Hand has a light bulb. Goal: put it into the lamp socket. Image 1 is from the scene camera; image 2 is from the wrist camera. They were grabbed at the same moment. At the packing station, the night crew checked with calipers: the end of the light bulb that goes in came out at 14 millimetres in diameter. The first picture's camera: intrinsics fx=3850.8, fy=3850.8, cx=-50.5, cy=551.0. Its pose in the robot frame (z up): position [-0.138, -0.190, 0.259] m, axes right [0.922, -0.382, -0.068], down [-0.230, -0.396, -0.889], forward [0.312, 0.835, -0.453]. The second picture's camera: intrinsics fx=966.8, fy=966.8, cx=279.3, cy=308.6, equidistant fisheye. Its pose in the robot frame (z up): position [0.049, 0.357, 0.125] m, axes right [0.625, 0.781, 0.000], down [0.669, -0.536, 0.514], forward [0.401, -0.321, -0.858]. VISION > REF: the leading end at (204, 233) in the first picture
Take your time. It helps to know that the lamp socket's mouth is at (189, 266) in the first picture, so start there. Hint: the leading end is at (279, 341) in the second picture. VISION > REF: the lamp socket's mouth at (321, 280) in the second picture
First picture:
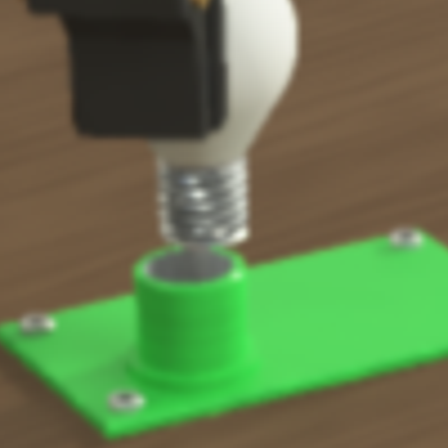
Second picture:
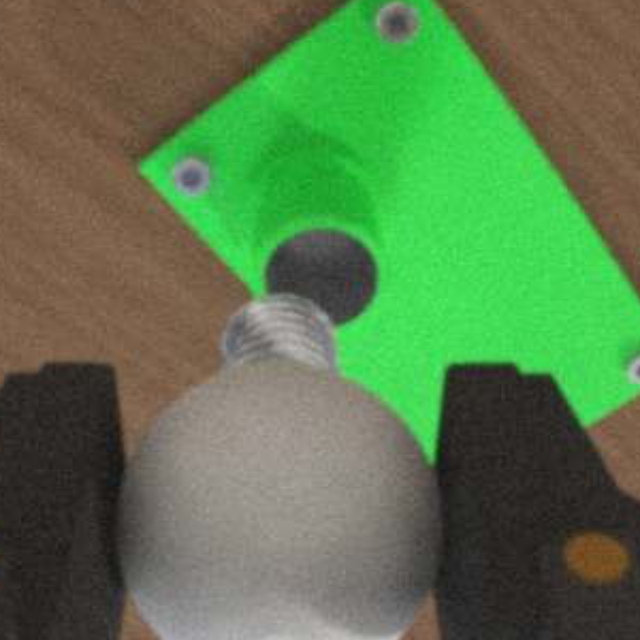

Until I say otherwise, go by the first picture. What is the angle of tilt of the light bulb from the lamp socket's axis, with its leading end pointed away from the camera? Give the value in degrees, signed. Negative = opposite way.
0
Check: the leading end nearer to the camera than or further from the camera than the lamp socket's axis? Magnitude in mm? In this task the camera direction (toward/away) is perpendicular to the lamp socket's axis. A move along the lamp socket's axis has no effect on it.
Nearer, 6.0 mm
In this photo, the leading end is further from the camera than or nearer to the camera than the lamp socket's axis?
Nearer
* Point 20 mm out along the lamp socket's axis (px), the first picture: (184, 148)
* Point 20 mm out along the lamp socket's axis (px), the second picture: (327, 371)
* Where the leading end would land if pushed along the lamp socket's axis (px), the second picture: (279, 307)
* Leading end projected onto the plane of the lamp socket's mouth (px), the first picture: (206, 280)
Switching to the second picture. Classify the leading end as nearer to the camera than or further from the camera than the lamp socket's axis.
Further
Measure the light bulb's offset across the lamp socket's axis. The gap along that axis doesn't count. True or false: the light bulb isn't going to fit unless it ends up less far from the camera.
True
